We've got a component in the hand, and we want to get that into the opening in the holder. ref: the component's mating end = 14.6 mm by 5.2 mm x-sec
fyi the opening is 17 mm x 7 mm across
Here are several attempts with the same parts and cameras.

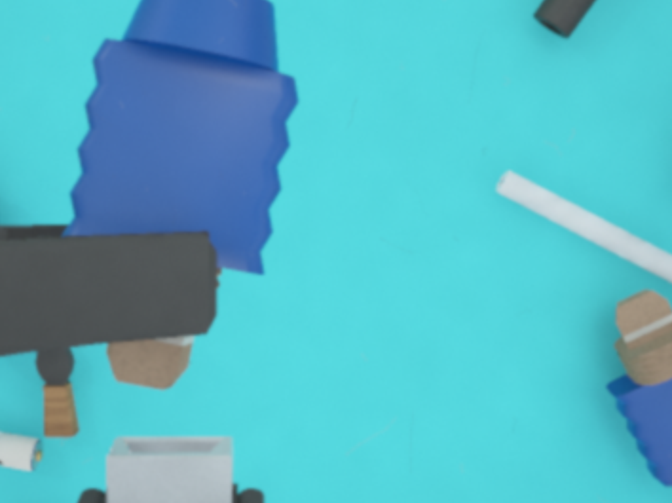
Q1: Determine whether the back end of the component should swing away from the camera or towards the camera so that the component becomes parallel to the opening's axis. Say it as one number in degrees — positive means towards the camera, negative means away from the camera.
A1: +1.4

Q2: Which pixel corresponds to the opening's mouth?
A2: [171, 445]

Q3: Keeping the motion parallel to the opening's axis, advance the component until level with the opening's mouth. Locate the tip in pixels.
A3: [143, 445]

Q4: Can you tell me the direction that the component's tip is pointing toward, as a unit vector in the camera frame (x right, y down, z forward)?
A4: [-0.19, 0.97, 0.11]

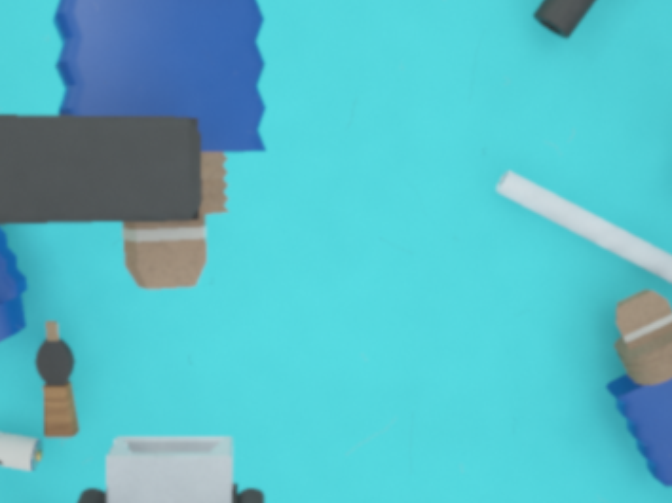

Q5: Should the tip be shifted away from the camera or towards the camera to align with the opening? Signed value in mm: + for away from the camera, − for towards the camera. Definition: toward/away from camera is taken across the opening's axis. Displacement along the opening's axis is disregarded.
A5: -3

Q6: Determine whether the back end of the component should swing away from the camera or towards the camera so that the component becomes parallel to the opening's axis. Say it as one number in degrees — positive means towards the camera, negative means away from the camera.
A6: +0.2

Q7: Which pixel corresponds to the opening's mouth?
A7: [171, 445]

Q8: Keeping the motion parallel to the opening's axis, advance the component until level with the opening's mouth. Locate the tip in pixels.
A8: [172, 439]

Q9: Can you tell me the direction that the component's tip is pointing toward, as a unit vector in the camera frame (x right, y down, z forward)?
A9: [0.02, 0.99, 0.16]

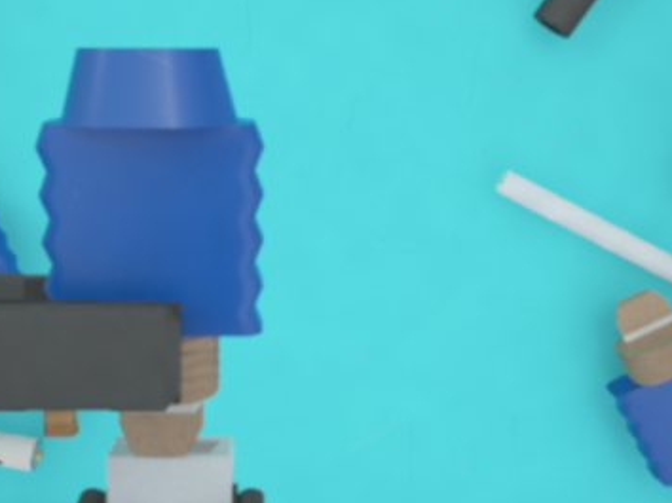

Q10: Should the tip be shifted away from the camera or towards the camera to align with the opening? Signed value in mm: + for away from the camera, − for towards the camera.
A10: +4

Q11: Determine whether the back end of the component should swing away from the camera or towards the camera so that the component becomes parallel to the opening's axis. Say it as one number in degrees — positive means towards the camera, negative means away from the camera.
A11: -7.5

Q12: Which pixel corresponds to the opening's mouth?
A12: [171, 445]

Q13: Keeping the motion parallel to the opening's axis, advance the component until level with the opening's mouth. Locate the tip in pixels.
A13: [160, 454]

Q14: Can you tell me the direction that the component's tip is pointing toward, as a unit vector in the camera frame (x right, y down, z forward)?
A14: [0.00, 0.96, 0.29]

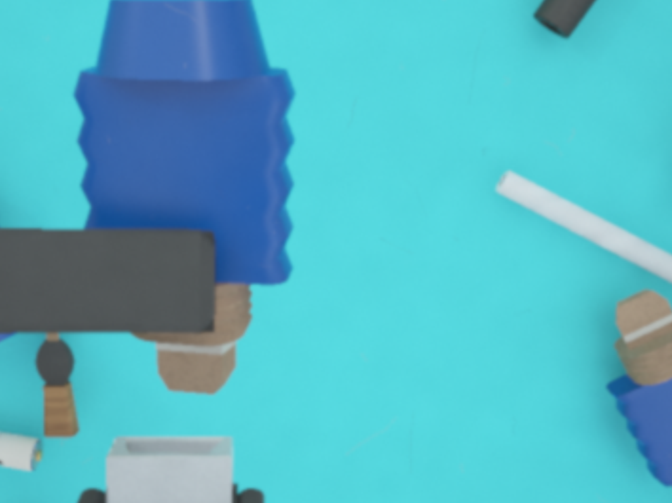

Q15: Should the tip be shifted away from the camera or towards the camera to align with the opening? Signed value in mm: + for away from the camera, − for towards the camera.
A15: -4

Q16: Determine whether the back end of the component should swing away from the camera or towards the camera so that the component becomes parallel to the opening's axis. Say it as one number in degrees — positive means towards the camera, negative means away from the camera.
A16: -12.4

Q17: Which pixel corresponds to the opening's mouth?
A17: [171, 445]

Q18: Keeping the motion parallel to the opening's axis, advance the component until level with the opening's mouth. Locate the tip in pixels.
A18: [194, 437]

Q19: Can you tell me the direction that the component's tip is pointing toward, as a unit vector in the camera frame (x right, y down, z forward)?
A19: [0.00, 0.93, 0.37]

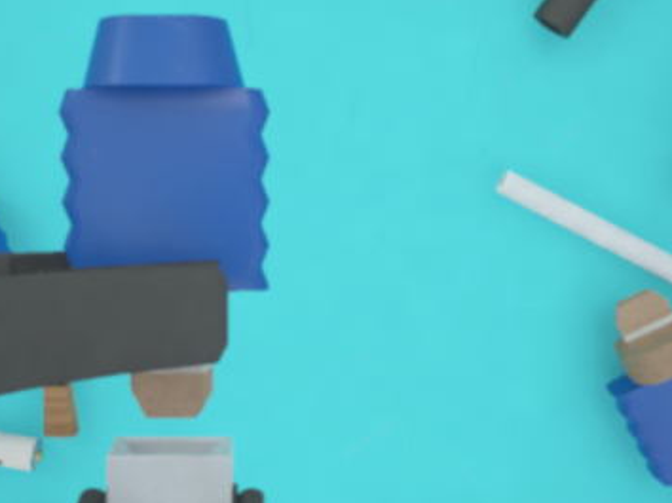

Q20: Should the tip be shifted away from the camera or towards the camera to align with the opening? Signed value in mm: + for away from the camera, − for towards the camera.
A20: 0

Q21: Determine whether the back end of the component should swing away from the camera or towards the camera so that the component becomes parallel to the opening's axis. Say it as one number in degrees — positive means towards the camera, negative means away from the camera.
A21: -0.1

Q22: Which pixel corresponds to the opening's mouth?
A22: [171, 445]

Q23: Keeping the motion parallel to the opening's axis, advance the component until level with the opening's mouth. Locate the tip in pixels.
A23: [171, 444]

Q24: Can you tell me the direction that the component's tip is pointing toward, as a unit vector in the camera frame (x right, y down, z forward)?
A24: [0.00, 0.99, 0.16]

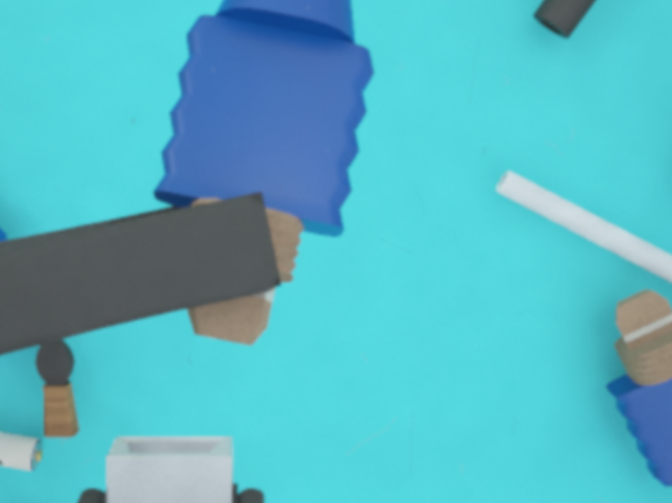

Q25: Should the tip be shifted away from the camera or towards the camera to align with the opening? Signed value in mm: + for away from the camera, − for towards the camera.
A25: -3

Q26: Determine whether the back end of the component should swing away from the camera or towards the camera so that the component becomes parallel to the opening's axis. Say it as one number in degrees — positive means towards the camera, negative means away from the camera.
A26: +14.1

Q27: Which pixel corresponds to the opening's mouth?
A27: [171, 445]

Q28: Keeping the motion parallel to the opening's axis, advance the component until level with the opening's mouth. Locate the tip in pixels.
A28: [223, 439]

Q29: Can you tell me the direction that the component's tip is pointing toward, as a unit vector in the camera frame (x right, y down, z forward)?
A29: [-0.19, 0.98, -0.09]

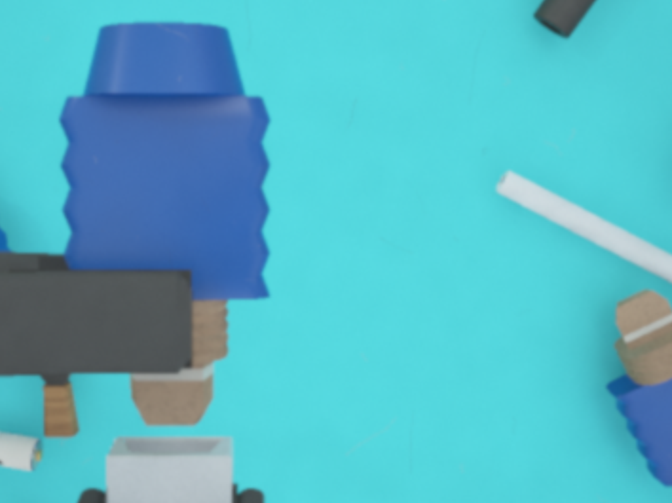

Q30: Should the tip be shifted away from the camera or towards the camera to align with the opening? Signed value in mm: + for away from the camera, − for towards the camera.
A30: 0

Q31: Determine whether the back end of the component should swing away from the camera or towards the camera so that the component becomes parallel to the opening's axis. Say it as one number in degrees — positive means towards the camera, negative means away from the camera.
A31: 0.0

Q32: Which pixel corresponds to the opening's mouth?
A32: [171, 445]

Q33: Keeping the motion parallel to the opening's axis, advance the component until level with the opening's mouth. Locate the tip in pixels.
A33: [171, 445]

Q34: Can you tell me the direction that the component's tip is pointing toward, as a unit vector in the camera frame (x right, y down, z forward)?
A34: [0.00, 0.99, 0.16]

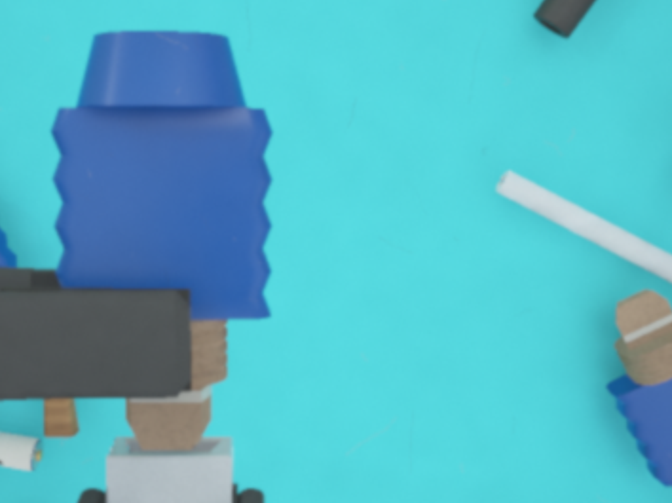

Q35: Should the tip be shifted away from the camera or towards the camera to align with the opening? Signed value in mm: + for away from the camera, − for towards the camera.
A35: +6

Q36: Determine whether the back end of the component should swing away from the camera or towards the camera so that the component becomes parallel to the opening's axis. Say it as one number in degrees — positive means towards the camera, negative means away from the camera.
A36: -0.7

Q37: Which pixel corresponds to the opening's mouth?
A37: [171, 445]

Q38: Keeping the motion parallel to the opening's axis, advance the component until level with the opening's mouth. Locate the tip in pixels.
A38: [168, 457]

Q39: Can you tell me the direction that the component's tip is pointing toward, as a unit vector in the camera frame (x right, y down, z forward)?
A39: [0.00, 0.98, 0.17]
